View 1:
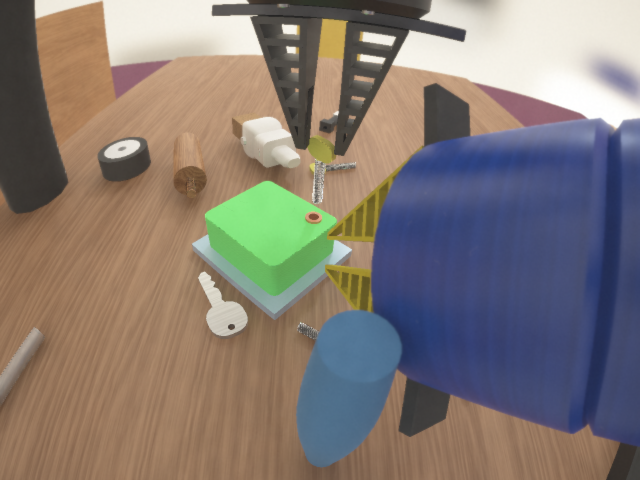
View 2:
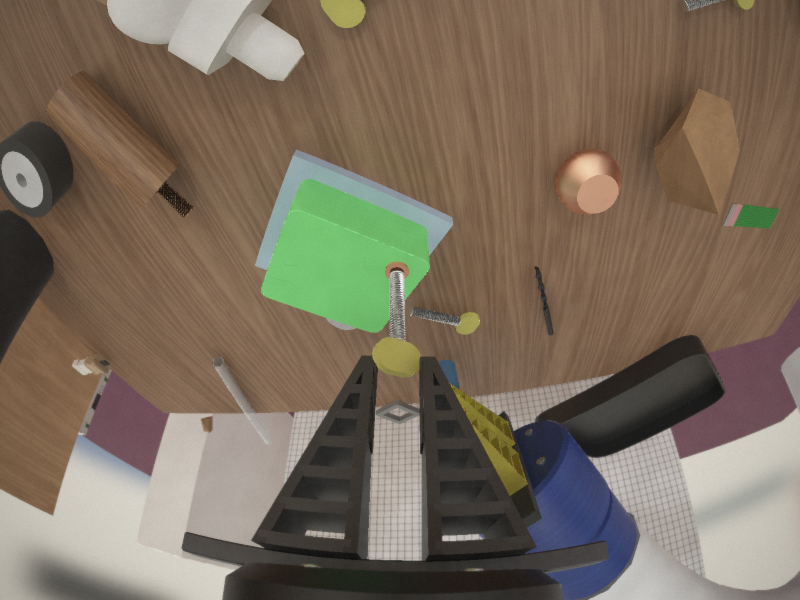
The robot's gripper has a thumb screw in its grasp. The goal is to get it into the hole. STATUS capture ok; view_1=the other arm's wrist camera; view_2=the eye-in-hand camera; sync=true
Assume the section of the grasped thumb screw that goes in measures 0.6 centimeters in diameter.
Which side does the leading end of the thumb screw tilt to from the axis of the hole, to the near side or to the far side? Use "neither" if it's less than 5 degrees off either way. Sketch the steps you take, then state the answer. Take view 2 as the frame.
If it were straight, the thumb screw would be seen about 43° from end-on
It's seen about 50° from end-on
Its rear end leans 50 - 43 = 7° to the far side, so its leading end points to the near side
Answer: Near side
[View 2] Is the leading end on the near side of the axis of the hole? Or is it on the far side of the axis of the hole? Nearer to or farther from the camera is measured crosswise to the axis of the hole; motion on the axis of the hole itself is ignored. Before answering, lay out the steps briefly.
View 2: leading end at (397, 274), hole at (396, 272)
View 1: leading end at (317, 201), hole at (313, 216)
Let g be the gap along the axis, d the offset away from view 2's camera, and s the offset to the right in view 2
s ≈ 0.1 mm
In view 2 it looks 0.8 mm out along the axis: 0.68 g + 0.73 d = 0.8
In view 1 it looks 9.5 mm out along the axis: 0.79 g - 0.61 d - 0.12 s = 9.5
Solving: g = 7.5 mm, d = -5.9 mm
Answer: Near side
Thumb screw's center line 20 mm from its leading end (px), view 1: (319, 174)
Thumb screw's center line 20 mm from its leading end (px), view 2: (397, 316)
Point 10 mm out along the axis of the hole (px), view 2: (396, 289)
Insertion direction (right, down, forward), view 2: [0.01, -0.73, 0.68]
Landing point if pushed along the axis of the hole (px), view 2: (397, 262)
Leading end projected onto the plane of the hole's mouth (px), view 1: (316, 211)
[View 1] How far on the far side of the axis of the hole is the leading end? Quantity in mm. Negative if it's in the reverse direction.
+5.8
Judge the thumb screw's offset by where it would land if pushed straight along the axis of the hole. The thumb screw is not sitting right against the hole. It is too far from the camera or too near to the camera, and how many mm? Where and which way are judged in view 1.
Too far from the camera, by 5.8 mm.
